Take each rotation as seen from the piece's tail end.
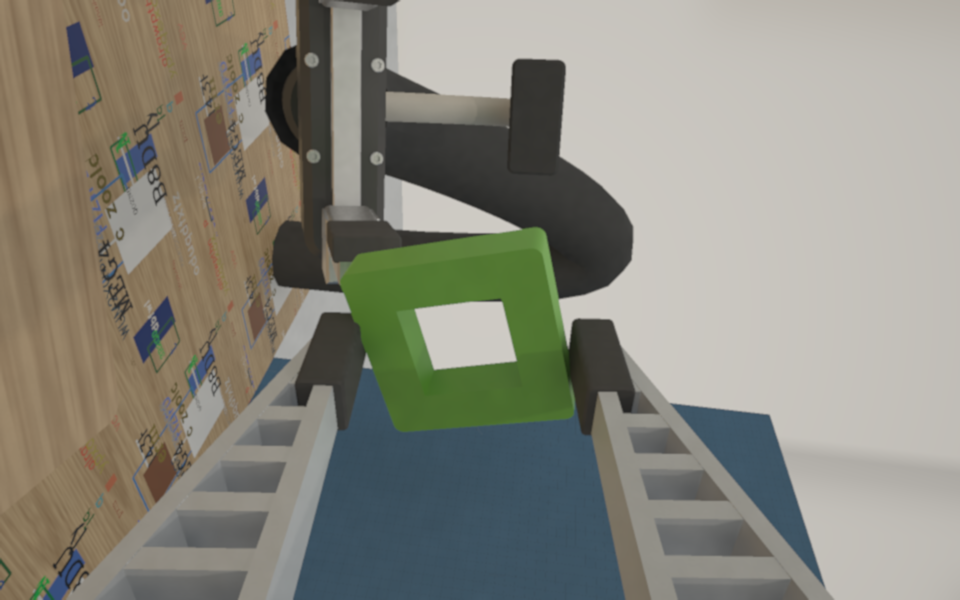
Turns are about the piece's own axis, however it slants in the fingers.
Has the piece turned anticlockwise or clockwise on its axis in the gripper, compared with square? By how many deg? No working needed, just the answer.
15° anticlockwise
